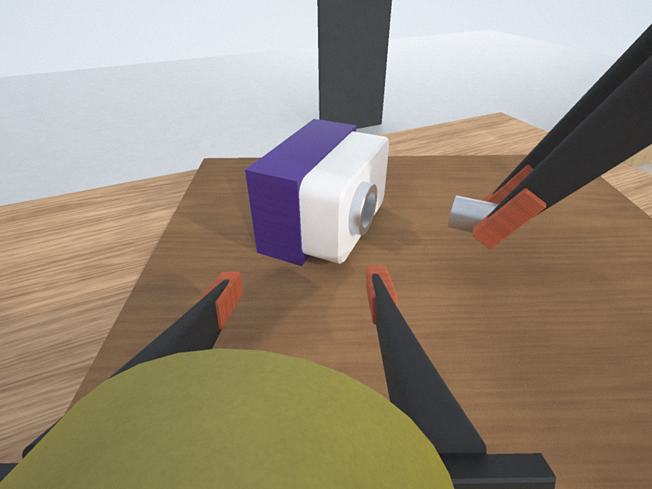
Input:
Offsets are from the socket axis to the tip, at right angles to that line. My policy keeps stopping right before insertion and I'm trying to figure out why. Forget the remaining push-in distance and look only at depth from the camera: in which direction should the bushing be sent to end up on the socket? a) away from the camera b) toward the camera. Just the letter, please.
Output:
b

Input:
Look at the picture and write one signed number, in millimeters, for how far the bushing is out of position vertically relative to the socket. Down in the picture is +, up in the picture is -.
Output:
-9 mm
